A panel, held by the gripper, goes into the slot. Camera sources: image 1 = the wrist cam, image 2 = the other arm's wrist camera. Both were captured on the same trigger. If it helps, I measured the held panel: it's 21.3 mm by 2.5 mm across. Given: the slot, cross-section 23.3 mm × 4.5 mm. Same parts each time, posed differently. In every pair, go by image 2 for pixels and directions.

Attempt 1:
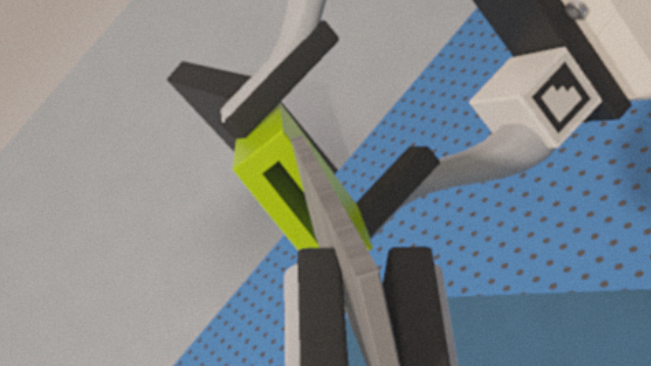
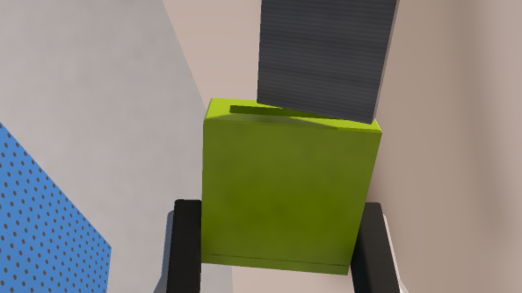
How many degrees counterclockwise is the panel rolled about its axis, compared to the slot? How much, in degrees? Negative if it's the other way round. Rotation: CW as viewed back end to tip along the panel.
-23
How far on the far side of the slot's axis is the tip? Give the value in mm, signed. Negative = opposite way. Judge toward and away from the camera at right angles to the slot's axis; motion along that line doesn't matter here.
-3.5
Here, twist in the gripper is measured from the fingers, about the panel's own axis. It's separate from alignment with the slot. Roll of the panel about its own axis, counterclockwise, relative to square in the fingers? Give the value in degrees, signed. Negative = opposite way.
14
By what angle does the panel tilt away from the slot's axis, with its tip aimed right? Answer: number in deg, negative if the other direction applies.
2
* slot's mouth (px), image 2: [290, 112]

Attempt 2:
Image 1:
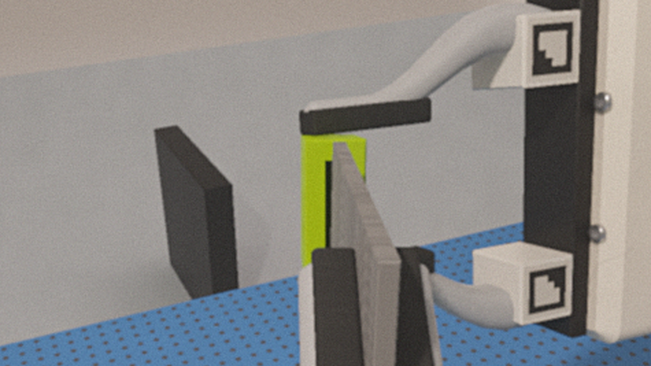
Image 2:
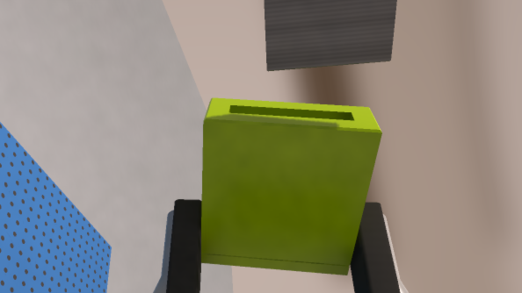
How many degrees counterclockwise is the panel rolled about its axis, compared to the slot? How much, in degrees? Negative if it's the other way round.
0
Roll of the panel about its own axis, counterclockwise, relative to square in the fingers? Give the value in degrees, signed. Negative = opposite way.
0
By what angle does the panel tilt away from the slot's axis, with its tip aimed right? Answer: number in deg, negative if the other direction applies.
8
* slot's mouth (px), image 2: [290, 112]
